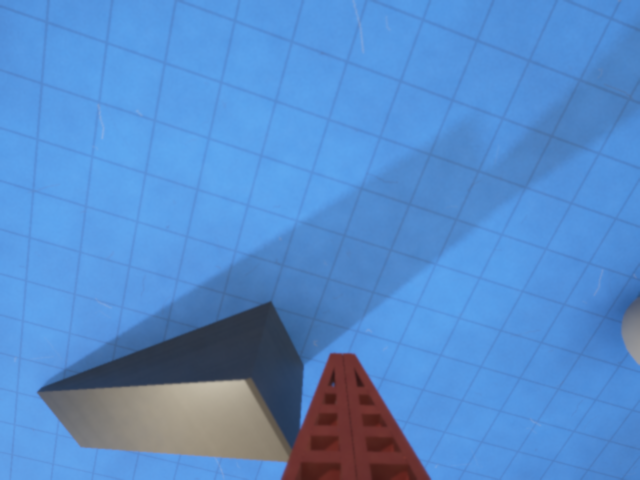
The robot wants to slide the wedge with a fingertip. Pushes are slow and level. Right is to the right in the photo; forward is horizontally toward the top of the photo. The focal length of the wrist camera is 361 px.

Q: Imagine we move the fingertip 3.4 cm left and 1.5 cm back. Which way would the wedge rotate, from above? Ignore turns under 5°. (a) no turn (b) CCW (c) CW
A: a

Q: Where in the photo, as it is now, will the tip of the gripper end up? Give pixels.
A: (245, 396)
